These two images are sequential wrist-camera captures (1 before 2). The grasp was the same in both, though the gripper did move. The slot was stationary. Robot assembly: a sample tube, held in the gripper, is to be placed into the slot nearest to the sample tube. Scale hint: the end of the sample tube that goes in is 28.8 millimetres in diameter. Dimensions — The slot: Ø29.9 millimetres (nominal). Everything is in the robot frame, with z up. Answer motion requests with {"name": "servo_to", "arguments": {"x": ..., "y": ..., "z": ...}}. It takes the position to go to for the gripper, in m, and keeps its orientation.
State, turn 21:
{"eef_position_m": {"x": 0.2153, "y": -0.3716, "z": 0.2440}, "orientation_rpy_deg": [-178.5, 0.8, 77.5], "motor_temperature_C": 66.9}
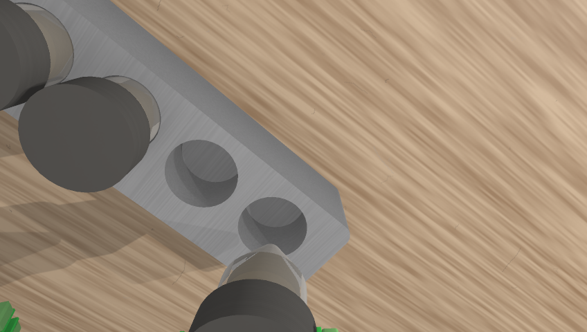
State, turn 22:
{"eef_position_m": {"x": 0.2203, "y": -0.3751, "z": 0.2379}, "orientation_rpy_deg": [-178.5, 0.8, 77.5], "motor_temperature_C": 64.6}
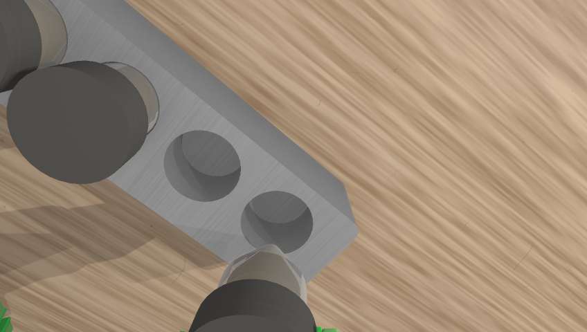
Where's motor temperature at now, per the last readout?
64.6 C
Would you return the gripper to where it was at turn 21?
{"name": "servo_to", "arguments": {"x": 0.2153, "y": -0.3716, "z": 0.2440}}
